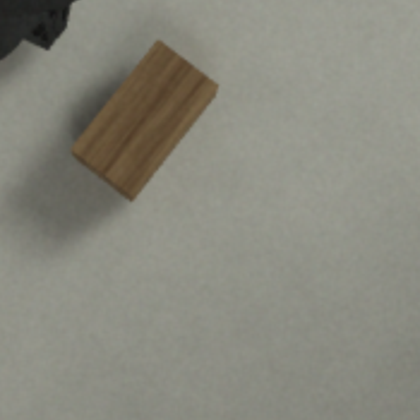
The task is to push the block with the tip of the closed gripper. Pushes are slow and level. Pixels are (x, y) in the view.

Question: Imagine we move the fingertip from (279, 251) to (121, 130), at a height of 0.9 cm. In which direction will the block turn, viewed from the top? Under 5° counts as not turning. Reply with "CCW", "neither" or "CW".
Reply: CW
